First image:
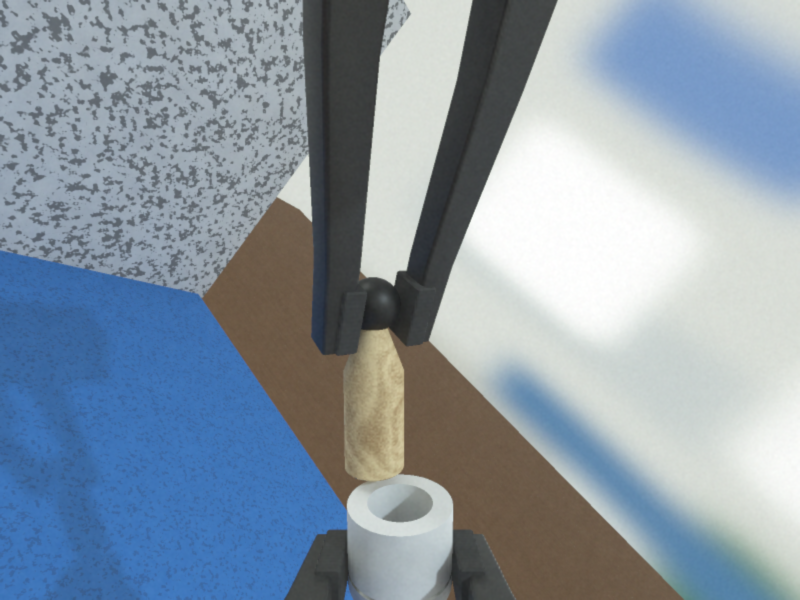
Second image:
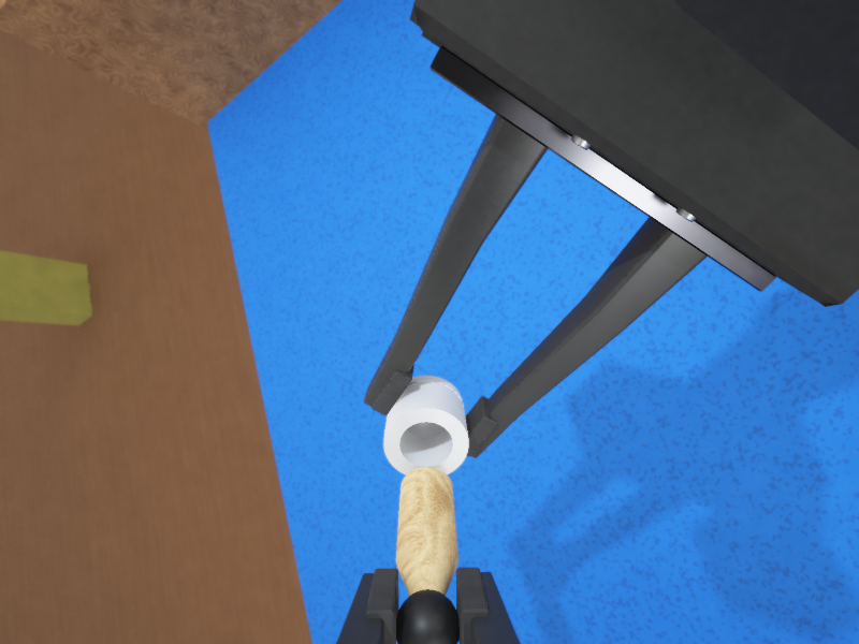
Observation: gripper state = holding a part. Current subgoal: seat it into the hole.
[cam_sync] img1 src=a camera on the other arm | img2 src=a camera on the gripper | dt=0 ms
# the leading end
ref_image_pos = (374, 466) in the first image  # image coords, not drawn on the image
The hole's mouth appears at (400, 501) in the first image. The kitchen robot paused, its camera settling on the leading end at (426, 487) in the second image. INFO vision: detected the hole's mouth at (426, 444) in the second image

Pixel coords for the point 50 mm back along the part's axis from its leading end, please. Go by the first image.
(373, 304)

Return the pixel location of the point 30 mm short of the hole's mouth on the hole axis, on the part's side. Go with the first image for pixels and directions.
(400, 397)

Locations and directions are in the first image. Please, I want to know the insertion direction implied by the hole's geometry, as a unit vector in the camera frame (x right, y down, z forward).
[0.00, 0.99, 0.12]

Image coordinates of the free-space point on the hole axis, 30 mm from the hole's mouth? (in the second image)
(426, 509)

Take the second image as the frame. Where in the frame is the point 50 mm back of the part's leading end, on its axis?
(427, 627)

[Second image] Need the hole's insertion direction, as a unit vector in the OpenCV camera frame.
[-0.01, -0.36, 0.93]

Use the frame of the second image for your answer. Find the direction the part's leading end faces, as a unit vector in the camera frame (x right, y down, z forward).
[-0.01, -0.36, 0.93]

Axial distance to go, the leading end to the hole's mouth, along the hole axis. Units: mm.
3.5 mm

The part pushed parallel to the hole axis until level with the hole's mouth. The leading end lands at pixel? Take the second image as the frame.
(426, 480)

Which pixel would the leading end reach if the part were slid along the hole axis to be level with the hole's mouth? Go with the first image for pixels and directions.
(374, 477)

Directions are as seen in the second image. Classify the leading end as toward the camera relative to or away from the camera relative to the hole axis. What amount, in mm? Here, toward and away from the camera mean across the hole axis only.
away, 15.0 mm

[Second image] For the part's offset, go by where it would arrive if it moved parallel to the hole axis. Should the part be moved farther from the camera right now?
No

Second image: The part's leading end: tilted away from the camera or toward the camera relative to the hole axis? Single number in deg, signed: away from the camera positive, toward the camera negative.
0

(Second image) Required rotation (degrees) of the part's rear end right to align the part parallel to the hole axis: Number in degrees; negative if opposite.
0

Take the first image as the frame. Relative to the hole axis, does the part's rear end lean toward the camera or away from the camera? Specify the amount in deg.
0 degrees
